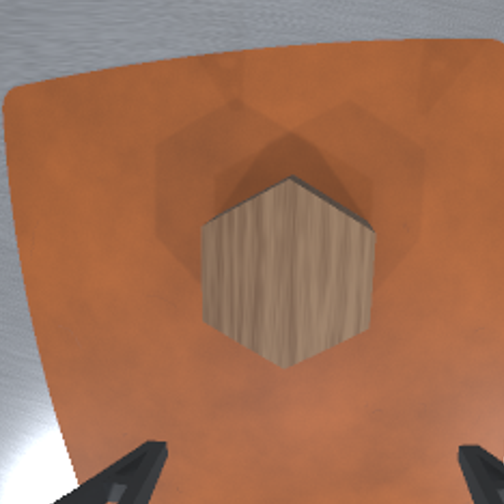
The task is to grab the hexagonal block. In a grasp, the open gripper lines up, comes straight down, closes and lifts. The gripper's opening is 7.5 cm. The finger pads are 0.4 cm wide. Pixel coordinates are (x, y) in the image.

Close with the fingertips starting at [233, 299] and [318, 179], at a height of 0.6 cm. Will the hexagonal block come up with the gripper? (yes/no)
no
